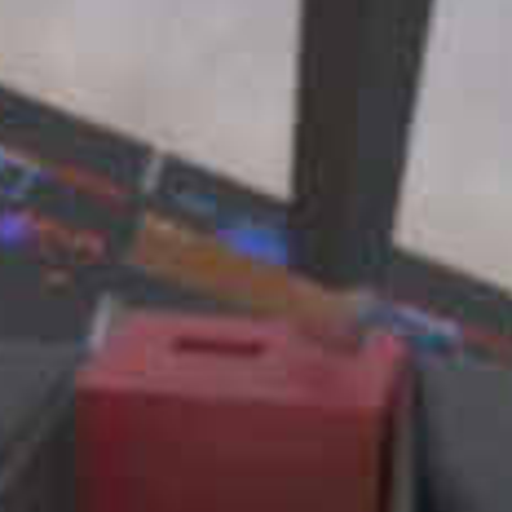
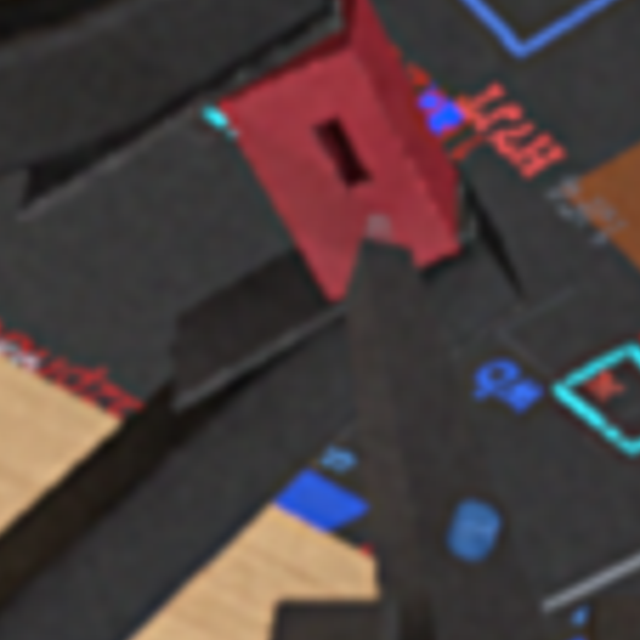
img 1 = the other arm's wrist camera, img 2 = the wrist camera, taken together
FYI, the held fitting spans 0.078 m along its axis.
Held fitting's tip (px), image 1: (326, 345)
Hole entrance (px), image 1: (218, 345)
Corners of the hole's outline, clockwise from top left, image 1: (178, 335), (266, 341), (259, 356), (169, 349)
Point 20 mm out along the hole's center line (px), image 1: (211, 83)
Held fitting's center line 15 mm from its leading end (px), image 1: (350, 142)
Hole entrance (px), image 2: (341, 155)
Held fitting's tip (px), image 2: (371, 242)
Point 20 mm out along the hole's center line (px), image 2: (326, 265)
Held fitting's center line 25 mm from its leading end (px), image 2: (405, 397)
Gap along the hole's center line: 1 mm
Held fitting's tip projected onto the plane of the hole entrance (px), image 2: (371, 235)
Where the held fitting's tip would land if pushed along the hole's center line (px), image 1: (326, 360)
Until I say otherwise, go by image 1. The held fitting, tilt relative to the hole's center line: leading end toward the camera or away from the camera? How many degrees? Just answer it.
Toward, 6°
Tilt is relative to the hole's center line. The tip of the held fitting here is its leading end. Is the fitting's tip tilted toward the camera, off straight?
Yes.
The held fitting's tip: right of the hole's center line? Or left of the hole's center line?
Right
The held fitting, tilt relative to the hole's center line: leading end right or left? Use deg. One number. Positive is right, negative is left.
-6
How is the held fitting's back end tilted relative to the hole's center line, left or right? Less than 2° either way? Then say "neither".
Right
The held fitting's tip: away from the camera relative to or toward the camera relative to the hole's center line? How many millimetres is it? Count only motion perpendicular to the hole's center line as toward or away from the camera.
Toward, 3 mm
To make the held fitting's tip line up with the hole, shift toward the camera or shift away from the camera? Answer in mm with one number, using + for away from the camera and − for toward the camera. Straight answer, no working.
+3
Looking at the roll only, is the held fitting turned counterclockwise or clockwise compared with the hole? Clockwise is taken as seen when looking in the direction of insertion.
Clockwise
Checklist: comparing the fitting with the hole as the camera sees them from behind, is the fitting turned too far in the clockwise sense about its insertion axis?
Yes
